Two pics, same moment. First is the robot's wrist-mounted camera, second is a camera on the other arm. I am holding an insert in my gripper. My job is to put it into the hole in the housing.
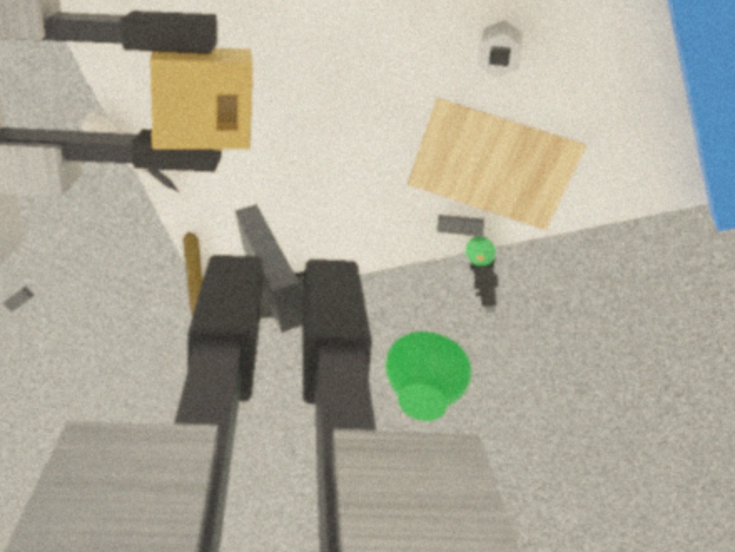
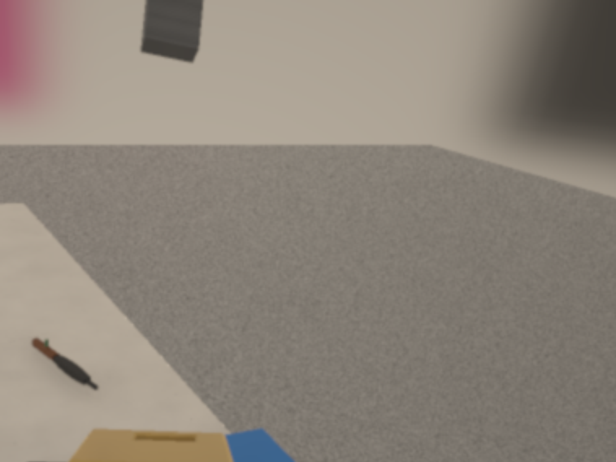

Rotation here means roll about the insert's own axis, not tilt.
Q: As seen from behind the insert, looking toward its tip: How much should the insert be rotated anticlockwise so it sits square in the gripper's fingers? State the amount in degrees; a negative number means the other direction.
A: -11
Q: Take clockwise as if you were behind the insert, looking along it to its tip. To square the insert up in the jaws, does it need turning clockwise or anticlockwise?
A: Clockwise
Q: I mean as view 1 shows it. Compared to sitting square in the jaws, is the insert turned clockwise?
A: No
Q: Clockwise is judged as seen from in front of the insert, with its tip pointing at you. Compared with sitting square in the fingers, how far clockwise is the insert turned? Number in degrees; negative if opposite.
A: 11
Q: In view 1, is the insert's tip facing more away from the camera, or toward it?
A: Away
